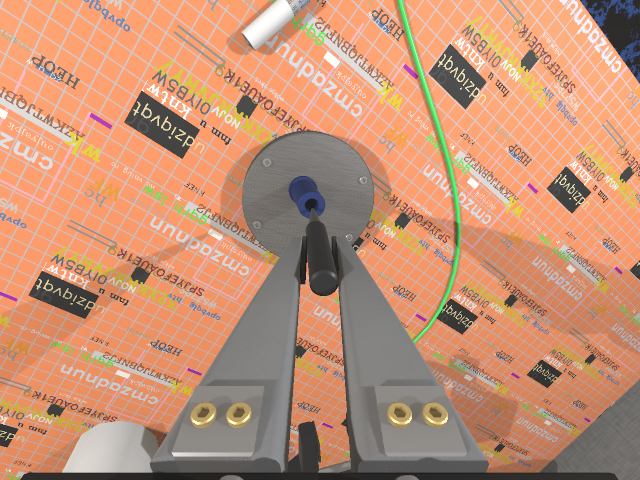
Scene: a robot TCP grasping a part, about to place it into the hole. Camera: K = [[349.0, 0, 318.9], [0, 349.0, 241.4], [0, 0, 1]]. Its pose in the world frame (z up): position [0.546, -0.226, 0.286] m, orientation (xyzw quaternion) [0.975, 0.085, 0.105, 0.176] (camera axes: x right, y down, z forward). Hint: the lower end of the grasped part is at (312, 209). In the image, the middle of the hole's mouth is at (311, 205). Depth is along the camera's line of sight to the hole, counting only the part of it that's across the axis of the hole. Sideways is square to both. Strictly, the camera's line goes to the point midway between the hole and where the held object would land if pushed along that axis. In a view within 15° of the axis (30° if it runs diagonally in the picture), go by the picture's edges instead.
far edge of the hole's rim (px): (315, 211)
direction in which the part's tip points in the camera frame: [-0.06, -0.36, 0.93]
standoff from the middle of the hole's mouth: 4 mm

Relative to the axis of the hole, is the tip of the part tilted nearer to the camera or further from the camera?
further

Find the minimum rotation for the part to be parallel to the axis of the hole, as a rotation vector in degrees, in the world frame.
[-1, 7, 0]

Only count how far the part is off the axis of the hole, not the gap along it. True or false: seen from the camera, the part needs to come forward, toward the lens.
True

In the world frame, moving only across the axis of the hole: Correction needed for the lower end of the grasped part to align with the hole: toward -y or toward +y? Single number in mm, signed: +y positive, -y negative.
2

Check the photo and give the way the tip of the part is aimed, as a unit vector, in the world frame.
[0.11, 0.02, -0.99]

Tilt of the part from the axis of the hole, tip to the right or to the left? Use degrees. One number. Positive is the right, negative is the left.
6
